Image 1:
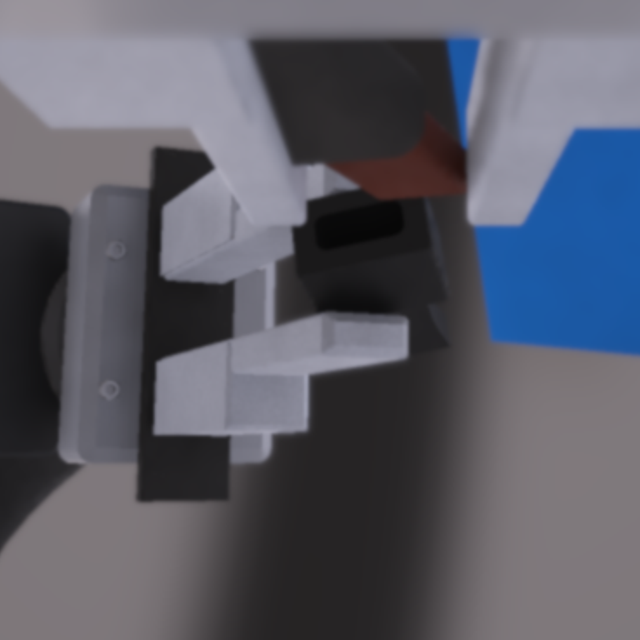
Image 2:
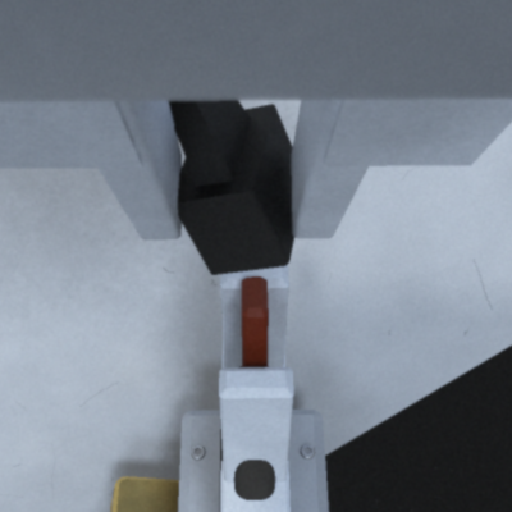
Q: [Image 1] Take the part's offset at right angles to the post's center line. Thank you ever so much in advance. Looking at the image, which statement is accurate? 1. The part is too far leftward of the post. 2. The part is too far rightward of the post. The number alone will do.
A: 1

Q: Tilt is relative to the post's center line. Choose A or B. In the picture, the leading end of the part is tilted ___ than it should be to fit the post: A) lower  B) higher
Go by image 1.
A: B

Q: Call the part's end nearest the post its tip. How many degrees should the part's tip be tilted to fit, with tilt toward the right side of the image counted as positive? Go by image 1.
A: -5.4°
